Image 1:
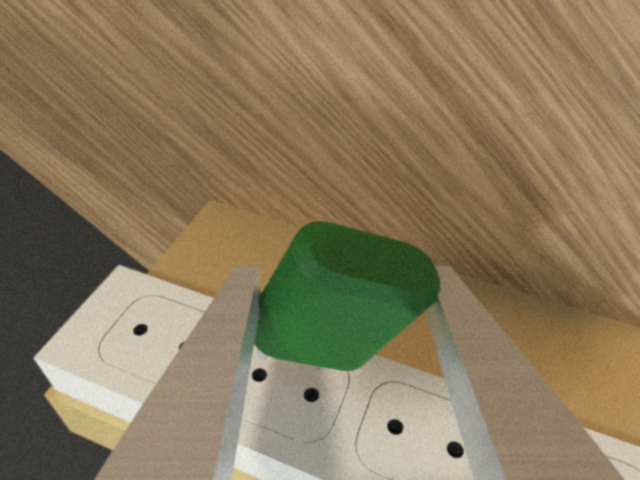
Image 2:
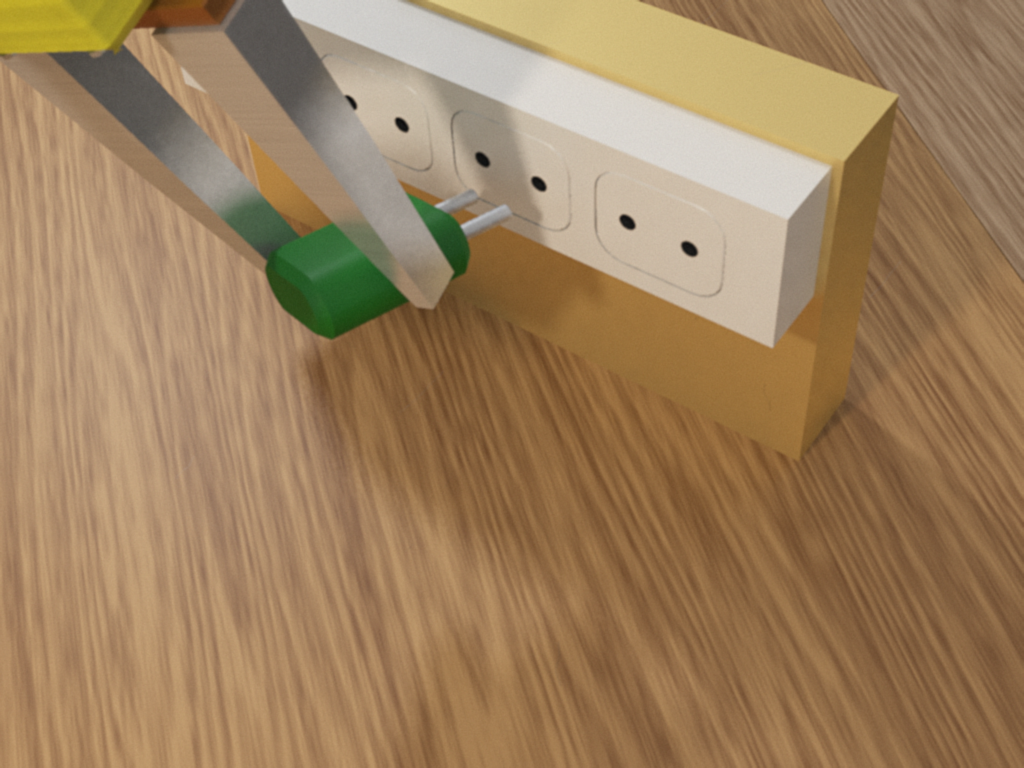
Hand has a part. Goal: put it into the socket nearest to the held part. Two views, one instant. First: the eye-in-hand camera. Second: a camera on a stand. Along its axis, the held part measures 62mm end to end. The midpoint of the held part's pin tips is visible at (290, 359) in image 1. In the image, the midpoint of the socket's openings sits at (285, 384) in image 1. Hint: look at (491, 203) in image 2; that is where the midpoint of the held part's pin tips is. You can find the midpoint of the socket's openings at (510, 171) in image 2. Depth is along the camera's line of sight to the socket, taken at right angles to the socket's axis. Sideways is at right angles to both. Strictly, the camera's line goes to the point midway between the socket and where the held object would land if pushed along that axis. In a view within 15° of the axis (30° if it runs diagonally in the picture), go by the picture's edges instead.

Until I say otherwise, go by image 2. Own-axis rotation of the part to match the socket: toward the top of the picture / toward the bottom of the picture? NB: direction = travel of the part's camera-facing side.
Down
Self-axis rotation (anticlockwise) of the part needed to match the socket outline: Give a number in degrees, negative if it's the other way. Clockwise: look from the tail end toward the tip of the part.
-22
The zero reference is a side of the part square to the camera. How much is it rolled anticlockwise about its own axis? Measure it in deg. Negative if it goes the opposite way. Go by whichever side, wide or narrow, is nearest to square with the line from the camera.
-25
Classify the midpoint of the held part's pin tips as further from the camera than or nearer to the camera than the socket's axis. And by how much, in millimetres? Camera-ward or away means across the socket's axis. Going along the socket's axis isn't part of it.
4 mm further
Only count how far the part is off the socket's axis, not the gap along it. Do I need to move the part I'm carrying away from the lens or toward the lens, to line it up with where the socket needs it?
I need to move it toward the lens.
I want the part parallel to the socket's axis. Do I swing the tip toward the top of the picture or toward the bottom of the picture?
Up
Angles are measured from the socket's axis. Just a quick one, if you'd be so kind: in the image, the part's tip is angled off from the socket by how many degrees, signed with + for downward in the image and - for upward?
+17°
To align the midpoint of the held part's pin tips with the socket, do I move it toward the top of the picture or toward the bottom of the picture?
Up
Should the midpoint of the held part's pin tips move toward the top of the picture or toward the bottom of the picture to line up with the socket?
Up
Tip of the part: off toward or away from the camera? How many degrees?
Toward, 13°
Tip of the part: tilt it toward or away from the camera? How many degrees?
Away, 13°
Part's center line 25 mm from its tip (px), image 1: (317, 326)
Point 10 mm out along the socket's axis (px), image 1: (284, 369)
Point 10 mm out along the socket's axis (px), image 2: (489, 192)
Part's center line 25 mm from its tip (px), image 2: (413, 240)
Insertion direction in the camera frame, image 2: [0.58, -0.64, 0.51]
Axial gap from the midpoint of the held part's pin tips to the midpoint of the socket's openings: 9 mm
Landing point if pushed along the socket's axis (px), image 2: (511, 183)
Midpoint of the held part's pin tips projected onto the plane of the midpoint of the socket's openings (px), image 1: (290, 374)
